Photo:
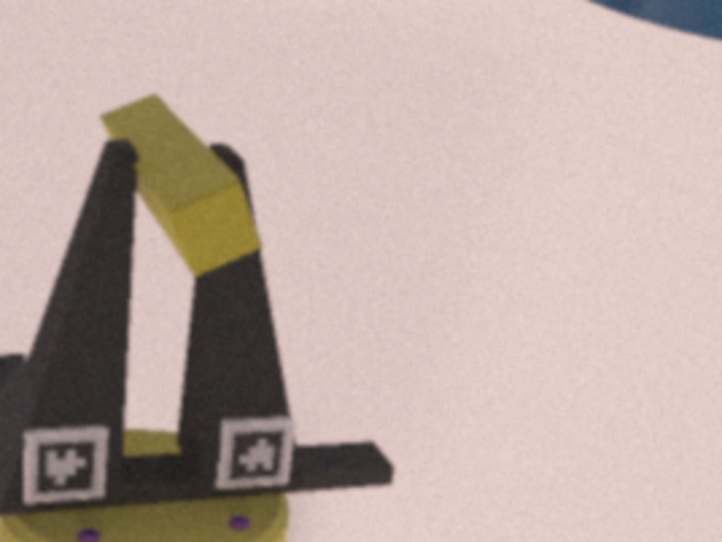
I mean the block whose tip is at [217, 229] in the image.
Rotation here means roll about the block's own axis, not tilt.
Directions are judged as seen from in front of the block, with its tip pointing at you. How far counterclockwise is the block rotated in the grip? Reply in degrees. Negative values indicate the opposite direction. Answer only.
25.5
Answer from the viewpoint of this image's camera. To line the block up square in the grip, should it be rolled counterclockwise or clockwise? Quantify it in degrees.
clockwise, 25.5°
